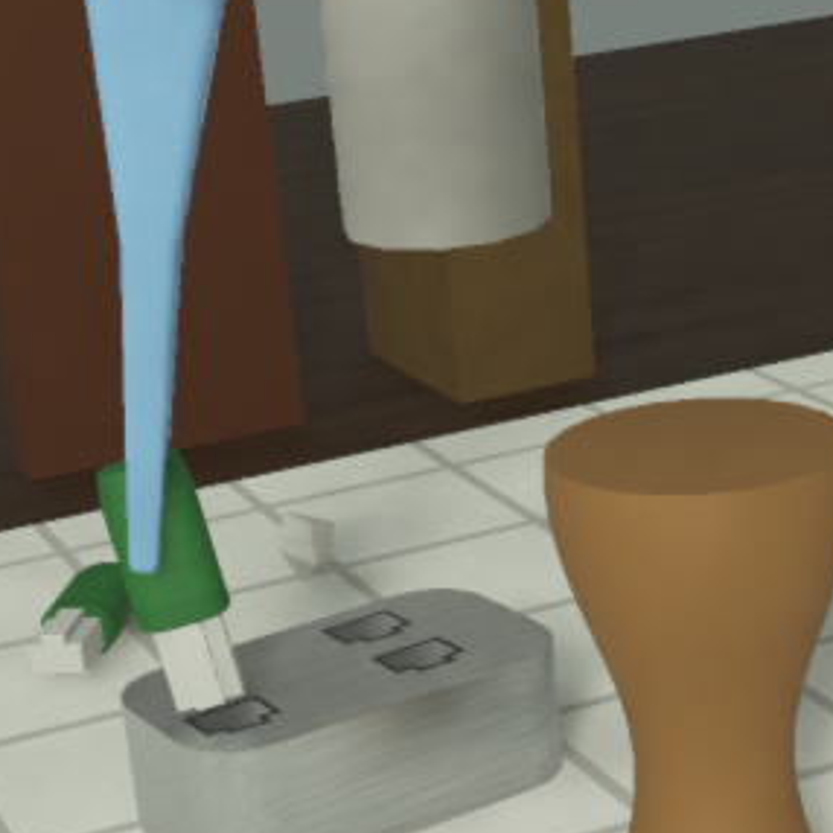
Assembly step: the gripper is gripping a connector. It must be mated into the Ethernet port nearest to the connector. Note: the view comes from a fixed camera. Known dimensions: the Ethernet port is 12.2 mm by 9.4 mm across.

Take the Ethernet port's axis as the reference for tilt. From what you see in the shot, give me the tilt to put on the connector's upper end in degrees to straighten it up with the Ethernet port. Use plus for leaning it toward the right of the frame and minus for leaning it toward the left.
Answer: 9.2°
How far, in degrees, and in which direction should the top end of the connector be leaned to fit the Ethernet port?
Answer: 9.2° to the right
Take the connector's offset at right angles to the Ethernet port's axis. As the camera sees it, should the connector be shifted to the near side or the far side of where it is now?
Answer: the near side
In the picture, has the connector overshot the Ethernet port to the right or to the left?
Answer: It has overshot to the left.
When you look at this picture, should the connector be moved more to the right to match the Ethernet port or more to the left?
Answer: right
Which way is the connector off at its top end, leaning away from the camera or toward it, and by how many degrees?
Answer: Away from the camera, 7.3°
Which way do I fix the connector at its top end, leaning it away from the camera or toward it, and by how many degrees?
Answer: Toward the camera, 7.3°
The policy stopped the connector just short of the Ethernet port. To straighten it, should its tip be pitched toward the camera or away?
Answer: Its tip should be pitched away from the camera.
